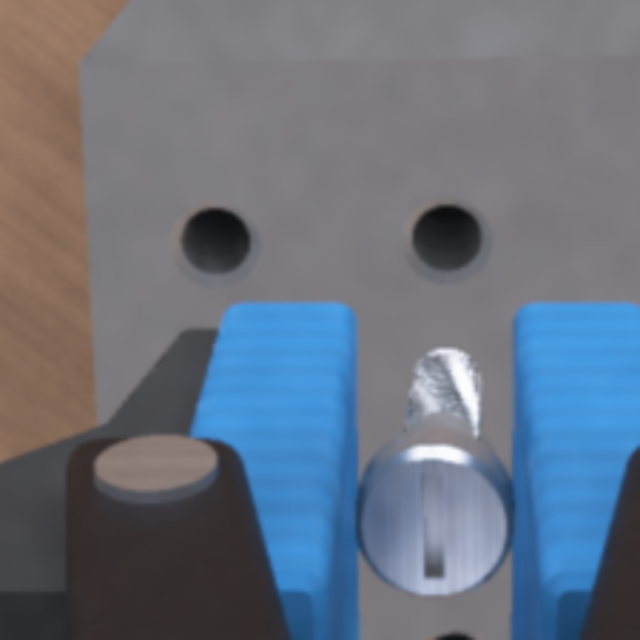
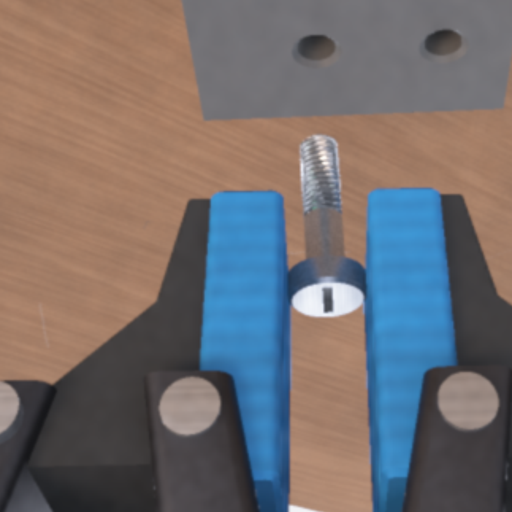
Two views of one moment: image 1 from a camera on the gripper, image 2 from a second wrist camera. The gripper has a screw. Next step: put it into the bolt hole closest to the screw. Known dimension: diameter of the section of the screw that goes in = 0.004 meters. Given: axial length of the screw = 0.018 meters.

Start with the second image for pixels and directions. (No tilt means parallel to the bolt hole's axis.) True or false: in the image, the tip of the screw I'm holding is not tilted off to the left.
False

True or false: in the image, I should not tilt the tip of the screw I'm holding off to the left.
True

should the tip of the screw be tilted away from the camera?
yes

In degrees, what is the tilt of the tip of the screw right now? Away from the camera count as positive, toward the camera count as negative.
-2°

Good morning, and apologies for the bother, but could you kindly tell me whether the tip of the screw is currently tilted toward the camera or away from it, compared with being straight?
Toward

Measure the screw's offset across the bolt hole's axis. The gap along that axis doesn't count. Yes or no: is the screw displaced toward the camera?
Yes

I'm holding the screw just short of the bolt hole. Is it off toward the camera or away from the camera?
It's off toward the camera.

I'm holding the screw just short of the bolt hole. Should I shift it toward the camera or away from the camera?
I should shift it away from the camera.
